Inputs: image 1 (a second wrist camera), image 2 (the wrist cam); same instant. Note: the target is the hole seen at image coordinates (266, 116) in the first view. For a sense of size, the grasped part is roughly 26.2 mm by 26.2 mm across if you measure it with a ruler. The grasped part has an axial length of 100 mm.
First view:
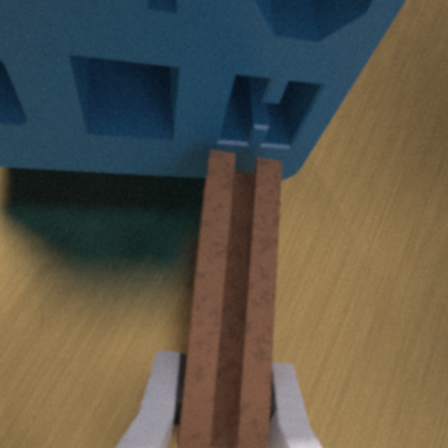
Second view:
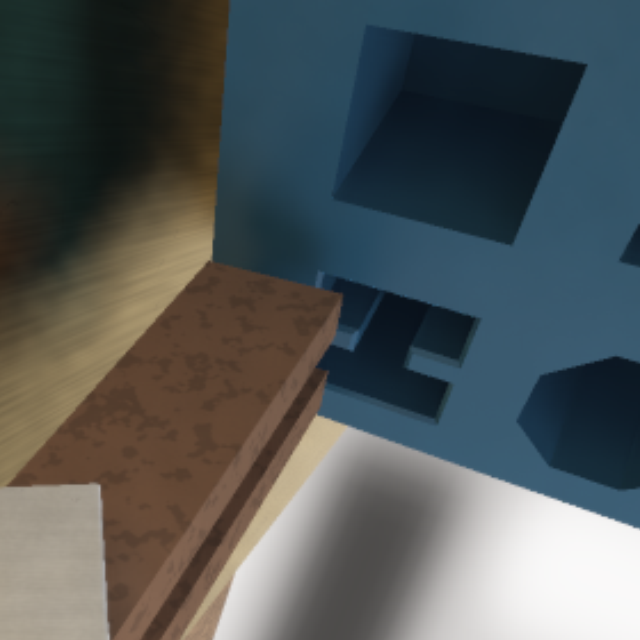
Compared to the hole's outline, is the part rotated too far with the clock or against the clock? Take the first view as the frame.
against
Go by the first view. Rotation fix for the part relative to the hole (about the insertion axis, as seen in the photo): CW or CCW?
CW
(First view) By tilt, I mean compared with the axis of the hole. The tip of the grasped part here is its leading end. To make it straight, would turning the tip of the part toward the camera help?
Yes
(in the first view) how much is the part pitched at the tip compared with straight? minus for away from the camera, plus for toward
-3°
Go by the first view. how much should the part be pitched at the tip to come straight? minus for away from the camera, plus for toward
+3°
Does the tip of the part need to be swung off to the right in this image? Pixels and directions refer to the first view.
No.
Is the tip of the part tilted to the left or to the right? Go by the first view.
The tip is tilted to the right.
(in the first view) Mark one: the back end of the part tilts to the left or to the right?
left
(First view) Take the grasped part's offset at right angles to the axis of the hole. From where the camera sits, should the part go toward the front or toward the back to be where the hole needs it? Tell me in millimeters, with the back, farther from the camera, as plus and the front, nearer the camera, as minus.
-17.1 mm
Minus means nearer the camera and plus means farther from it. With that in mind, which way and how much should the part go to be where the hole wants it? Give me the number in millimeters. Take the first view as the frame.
-17.1 mm
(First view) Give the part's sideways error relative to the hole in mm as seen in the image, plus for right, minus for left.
-11.7 mm
